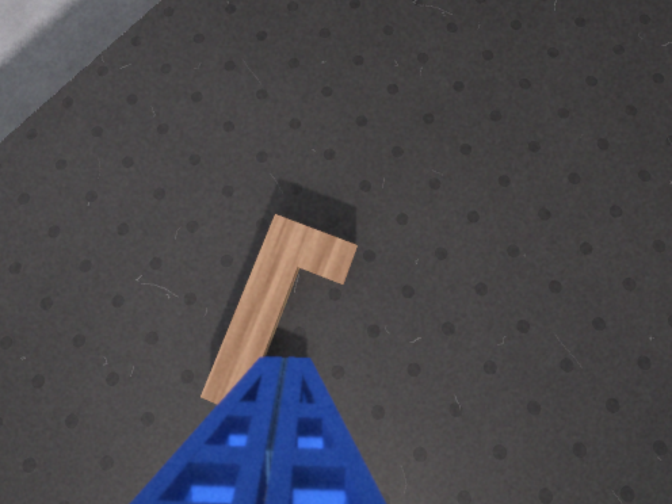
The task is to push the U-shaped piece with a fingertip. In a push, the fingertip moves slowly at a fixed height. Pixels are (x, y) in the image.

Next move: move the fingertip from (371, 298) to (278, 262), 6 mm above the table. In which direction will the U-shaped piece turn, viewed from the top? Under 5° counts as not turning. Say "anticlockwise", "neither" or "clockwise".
anticlockwise
